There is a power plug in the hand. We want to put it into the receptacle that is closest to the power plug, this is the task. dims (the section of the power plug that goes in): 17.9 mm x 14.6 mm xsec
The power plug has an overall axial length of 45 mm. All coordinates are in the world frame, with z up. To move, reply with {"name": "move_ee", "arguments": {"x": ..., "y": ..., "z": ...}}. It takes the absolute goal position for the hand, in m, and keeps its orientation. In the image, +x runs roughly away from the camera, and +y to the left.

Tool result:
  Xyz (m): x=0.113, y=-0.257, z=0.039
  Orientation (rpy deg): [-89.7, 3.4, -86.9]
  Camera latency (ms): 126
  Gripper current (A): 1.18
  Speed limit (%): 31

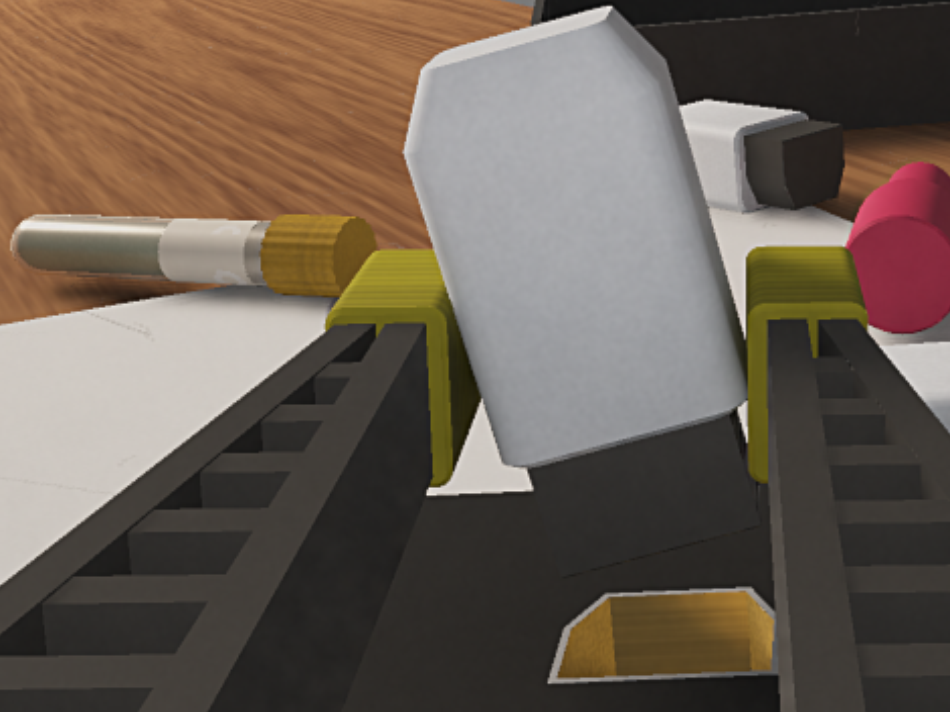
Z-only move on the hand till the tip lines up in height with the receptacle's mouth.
{"name": "move_ee", "arguments": {"x": 0.113, "y": -0.257, "z": 0.030}}
